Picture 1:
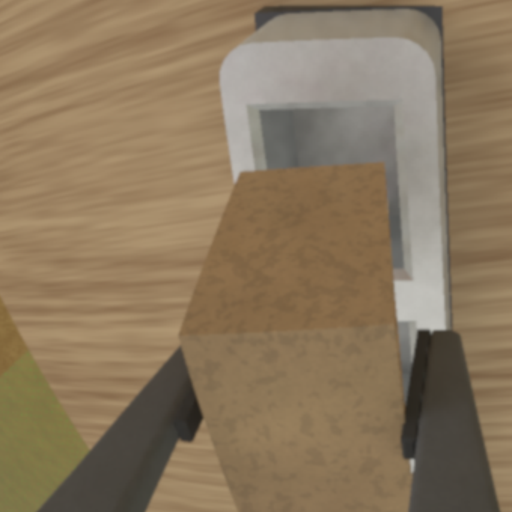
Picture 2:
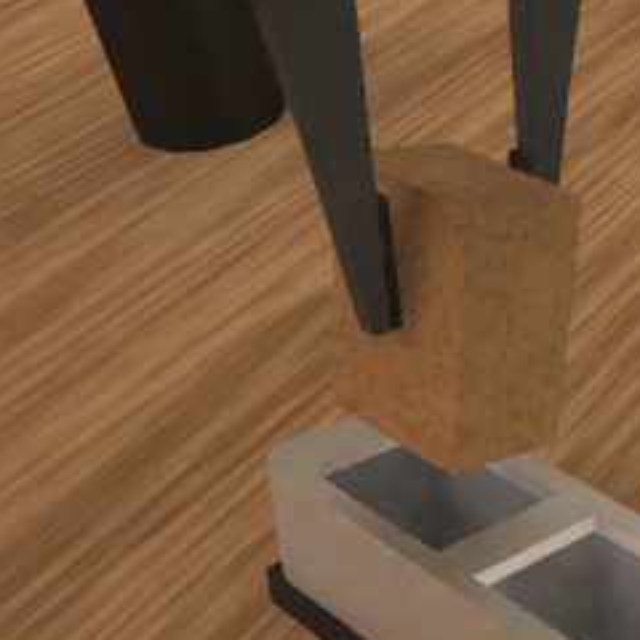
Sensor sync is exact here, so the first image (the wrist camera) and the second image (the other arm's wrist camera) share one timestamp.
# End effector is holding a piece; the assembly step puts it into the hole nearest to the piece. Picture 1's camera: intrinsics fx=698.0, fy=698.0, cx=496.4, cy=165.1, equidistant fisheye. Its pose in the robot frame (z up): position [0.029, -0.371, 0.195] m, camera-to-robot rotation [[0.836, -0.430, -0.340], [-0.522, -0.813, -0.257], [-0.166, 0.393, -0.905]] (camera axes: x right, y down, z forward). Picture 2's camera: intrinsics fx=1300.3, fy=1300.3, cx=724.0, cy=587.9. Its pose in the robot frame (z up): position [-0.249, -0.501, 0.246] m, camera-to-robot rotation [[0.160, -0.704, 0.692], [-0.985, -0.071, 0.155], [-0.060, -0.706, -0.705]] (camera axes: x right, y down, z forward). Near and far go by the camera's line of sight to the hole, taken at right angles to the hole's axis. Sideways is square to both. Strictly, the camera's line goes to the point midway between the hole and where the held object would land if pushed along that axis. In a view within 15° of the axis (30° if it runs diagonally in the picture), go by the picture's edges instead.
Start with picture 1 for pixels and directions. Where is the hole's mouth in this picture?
(331, 196)
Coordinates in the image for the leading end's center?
(322, 253)
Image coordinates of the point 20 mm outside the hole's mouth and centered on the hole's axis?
(313, 243)
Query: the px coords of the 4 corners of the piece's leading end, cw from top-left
(240, 171), (384, 161), (397, 325), (270, 333)
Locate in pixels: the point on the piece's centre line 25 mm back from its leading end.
(315, 330)
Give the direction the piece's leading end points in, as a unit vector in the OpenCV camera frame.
[-0.17, -0.39, 0.90]
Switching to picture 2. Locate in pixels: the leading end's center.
(444, 423)
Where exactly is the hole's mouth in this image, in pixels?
(433, 481)
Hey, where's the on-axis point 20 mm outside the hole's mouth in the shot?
(427, 396)
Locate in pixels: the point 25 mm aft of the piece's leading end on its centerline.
(451, 305)
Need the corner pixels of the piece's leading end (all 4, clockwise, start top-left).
(332, 403), (439, 378), (556, 443), (450, 475)
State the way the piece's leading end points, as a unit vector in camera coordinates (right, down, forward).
[-0.16, 0.85, 0.50]
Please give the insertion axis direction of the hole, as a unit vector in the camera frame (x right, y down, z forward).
[-0.08, 0.81, 0.59]
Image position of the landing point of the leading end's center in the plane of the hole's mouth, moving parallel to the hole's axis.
(448, 489)
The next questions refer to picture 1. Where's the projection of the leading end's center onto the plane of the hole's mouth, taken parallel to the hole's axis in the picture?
(335, 216)
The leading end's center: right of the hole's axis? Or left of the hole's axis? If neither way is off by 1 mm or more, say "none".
Right
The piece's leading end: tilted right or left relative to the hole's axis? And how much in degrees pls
6.7° left
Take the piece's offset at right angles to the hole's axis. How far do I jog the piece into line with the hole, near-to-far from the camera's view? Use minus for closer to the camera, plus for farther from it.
-4.1 mm
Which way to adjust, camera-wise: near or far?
Near.
